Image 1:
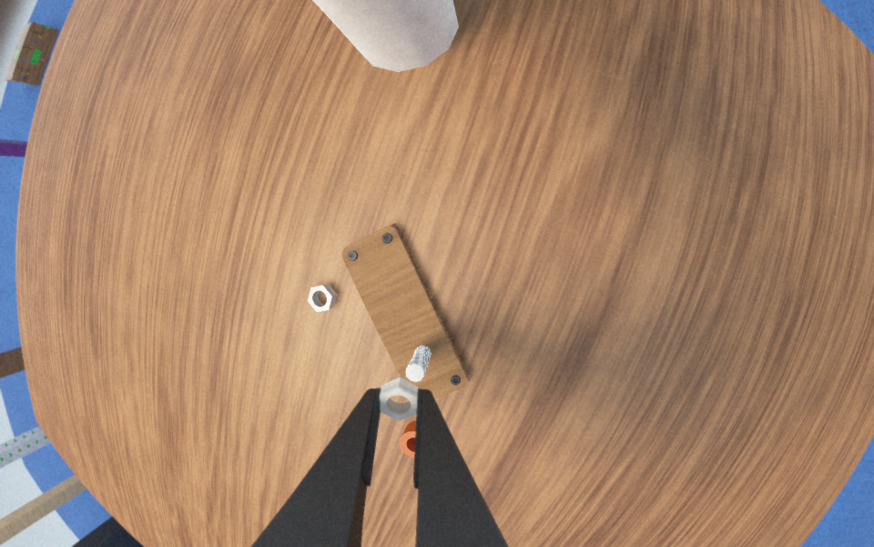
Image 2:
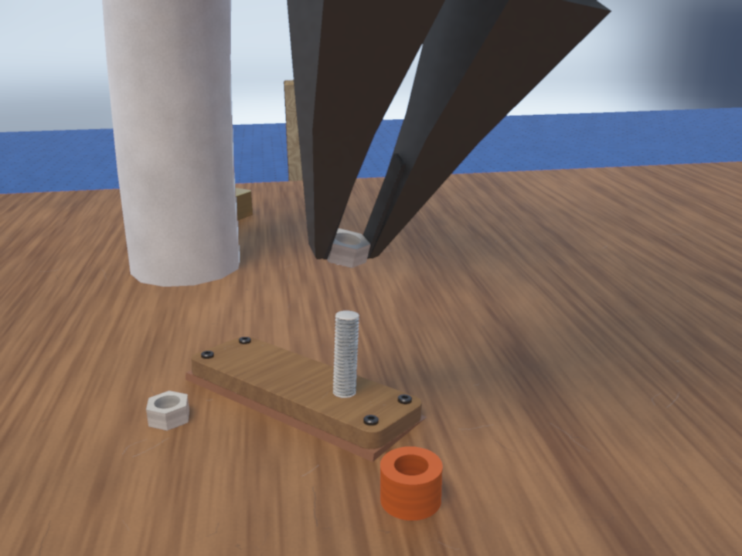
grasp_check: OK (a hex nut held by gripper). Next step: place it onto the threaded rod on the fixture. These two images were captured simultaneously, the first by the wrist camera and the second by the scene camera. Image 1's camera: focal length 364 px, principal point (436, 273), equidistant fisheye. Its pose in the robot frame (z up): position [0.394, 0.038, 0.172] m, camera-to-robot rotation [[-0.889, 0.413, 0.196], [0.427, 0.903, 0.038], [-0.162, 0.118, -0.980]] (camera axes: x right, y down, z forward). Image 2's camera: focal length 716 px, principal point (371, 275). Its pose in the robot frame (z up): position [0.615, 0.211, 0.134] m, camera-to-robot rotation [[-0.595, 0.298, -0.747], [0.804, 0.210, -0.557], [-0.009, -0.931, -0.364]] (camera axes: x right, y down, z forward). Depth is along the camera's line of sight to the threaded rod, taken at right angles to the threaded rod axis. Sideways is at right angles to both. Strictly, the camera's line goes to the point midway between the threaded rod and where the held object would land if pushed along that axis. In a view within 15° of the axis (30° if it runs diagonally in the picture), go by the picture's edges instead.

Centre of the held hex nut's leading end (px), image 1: (400, 393)
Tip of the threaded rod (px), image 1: (414, 373)
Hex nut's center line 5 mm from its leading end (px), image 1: (398, 402)
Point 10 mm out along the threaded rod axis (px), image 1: (411, 382)
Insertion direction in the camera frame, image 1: [0.08, -0.08, 0.99]
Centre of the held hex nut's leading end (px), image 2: (343, 257)
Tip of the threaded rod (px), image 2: (347, 314)
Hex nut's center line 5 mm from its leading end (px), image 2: (346, 243)
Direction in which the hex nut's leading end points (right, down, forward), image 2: [-0.22, 0.88, 0.43]
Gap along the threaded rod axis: 1.99 cm
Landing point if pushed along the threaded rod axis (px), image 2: (341, 316)
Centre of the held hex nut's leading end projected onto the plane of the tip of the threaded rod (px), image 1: (408, 374)

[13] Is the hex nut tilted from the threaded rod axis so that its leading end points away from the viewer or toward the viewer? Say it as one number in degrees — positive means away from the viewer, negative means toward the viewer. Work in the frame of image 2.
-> 9

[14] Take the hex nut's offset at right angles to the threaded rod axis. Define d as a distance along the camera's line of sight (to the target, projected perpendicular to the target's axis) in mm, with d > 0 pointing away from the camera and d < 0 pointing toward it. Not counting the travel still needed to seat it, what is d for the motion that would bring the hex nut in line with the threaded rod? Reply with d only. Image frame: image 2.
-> 1.9

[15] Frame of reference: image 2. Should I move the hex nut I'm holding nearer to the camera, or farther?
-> I should move it farther.

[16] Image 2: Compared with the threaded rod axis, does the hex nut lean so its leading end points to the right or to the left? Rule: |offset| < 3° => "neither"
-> Left

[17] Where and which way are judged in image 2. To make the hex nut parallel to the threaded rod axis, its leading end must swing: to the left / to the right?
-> Right
